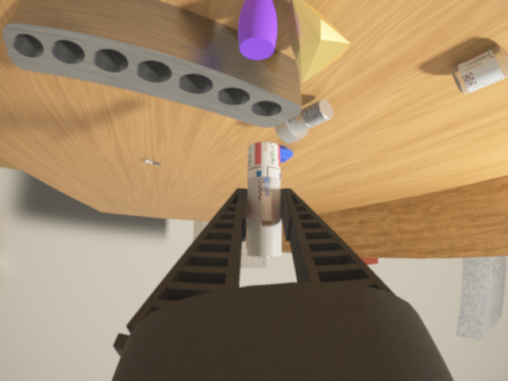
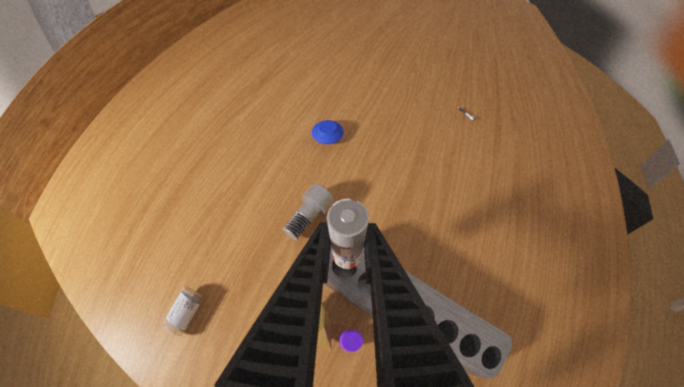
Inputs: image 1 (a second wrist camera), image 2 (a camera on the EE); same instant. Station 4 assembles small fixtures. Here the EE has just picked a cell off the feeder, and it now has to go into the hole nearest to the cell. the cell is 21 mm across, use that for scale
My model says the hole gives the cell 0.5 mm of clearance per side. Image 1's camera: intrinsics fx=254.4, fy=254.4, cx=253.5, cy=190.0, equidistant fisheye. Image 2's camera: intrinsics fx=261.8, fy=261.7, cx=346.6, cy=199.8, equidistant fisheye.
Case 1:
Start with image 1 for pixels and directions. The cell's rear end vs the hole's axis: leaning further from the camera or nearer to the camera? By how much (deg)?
0°
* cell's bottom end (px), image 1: [263, 147]
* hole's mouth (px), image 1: [266, 109]
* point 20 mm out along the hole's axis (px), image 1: [265, 134]
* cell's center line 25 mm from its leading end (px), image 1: [264, 184]
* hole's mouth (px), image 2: [344, 265]
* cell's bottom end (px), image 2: [347, 255]
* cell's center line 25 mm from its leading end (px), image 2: [347, 245]
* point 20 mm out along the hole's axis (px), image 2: [345, 259]
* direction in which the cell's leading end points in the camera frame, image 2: [0.00, 0.47, 0.88]
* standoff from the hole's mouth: 28.5 mm
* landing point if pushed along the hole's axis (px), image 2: [346, 264]
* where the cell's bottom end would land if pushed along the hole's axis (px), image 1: [264, 109]
